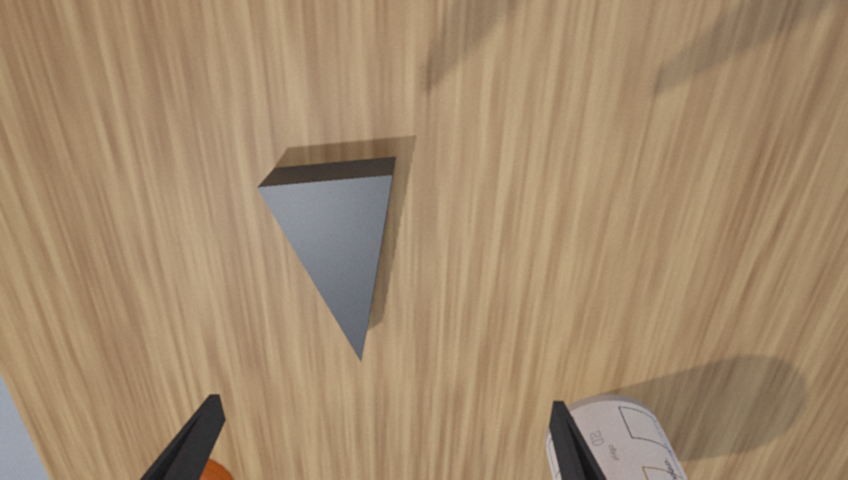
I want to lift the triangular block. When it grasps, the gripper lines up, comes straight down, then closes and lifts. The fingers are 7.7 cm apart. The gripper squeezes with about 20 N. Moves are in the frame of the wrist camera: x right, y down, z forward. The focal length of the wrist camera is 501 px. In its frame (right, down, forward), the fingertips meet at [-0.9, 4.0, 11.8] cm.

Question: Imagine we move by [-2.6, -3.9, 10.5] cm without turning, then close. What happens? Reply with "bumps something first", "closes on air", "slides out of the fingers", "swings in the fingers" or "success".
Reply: success

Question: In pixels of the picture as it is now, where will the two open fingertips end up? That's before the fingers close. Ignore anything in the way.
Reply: [260, 240] and [433, 243]

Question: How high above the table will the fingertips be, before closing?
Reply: 1.6 cm

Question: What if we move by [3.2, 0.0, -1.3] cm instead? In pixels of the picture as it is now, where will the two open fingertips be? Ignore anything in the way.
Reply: [349, 427] and [717, 434]

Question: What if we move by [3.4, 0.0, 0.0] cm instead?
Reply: [369, 407] and [698, 413]
